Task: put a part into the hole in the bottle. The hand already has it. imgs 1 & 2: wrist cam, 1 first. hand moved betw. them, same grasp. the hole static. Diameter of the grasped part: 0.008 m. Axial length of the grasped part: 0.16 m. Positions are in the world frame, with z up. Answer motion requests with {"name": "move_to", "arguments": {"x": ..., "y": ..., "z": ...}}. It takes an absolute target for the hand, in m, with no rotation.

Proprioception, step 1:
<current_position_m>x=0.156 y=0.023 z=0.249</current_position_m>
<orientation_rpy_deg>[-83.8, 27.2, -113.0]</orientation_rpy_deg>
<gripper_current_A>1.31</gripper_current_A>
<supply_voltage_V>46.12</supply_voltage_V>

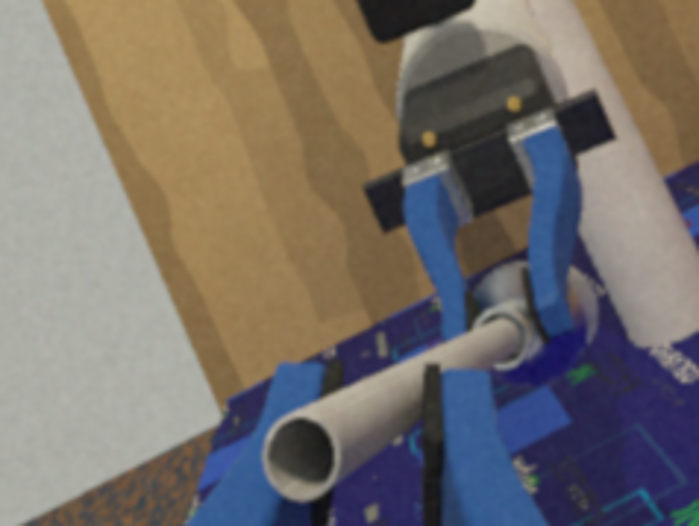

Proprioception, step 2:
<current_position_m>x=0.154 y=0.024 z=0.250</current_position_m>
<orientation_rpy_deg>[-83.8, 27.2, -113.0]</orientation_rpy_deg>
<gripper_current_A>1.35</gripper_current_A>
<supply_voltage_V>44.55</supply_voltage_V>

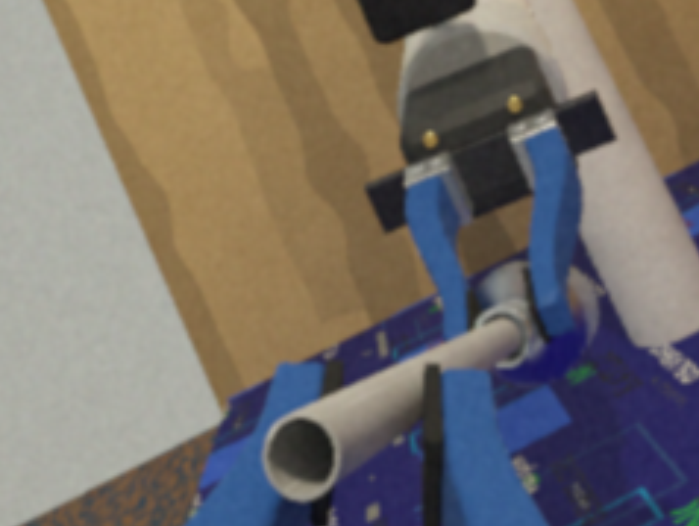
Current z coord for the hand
0.250
